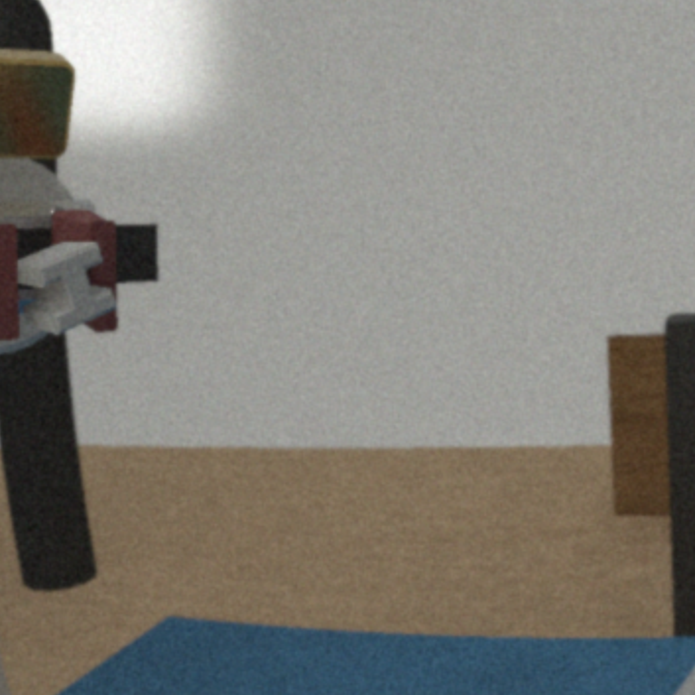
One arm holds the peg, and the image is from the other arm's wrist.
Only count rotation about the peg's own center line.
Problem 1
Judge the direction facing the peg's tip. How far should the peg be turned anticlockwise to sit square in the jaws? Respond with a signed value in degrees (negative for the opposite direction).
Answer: -17

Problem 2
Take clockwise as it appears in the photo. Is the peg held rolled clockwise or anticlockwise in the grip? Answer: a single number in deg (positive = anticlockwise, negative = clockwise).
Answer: 17
